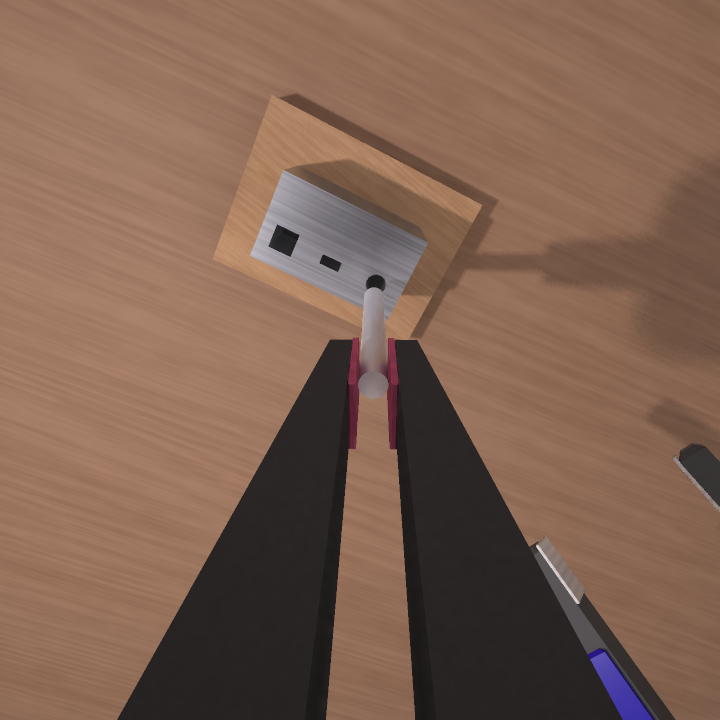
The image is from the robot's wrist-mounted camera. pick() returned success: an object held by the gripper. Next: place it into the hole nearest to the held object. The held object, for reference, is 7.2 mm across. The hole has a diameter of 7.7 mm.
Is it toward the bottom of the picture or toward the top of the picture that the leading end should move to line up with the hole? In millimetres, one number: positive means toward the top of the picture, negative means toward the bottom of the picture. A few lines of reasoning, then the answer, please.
Leading end at (373, 296), hole at (375, 284)
Gap along the axis ≈ 11.5 mm
Pushed straight in, it lands at (374, 288)
Its miss has a component of 4.0 px toward the bottom of the picture
Scale that way ≈ 2.49 px/mm
Offset = 4.0 / 2.49 = 1.6 mm
=> 1.6
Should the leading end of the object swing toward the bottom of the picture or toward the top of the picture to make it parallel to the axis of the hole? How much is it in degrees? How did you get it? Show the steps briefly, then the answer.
Leading end at (373, 296)
50 mm back along its center line: (373, 345)
If it were straight, that would be at (373, 345)
The difference has a component of 0.0 px toward the top of the picture
At about 3.28 px/mm, that's 0.0 / 3.28 = 0.0 mm
Its rear end leans asin(0.0 / 50) = 0° that way
=> 0 degrees
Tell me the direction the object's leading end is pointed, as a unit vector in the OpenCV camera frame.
[0.02, -0.40, 0.92]
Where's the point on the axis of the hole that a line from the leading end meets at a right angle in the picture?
(375, 292)
